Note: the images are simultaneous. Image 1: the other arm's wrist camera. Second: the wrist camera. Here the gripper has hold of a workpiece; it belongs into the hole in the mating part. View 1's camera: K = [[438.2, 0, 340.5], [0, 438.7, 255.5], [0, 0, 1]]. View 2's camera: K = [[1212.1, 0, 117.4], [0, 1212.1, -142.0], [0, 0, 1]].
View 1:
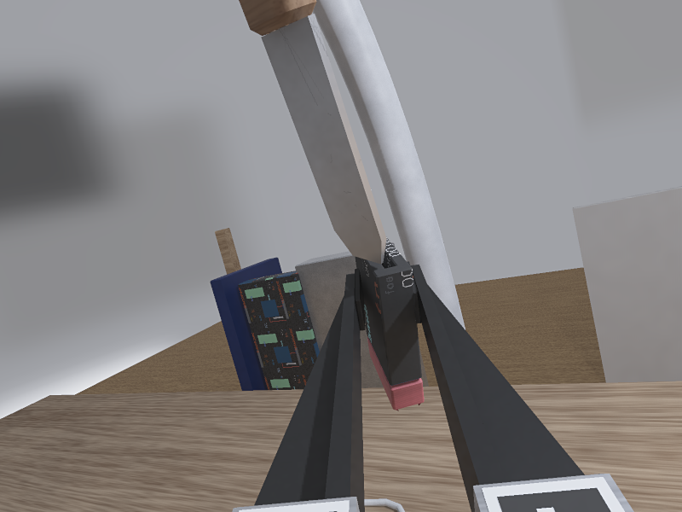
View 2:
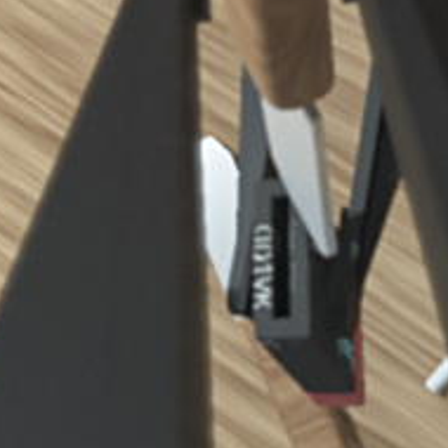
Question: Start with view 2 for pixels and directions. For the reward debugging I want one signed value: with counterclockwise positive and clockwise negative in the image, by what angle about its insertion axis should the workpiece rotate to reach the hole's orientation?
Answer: -27°
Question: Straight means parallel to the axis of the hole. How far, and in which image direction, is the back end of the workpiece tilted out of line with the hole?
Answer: 10° to the right
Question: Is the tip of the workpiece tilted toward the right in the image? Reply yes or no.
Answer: no
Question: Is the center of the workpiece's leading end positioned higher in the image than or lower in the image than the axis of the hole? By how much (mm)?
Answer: higher, 5.4 mm
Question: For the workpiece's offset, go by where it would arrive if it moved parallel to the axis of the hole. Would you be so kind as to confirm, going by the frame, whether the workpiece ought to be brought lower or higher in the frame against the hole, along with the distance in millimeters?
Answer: Lower, 5.4 mm
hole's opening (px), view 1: (379, 251)
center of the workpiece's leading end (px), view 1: (367, 258)
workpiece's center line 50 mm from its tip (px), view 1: (302, 73)
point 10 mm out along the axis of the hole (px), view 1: (375, 219)
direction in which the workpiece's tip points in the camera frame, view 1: [0.32, 0.84, 0.44]
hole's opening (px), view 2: (281, 255)
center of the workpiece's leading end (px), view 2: (306, 219)
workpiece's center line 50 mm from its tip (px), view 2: (287, 92)
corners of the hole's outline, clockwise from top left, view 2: (272, 196), (289, 195), (290, 317), (272, 318)
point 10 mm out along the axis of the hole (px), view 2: (266, 235)
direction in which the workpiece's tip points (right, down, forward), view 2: [0.18, 0.60, 0.78]
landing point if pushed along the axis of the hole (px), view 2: (307, 221)
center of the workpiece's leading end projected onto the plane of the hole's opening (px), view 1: (367, 262)
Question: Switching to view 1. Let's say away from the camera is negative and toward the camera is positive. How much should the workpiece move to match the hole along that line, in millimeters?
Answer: -6.7 mm
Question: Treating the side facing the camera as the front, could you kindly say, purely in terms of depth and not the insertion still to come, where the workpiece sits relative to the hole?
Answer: In front of it
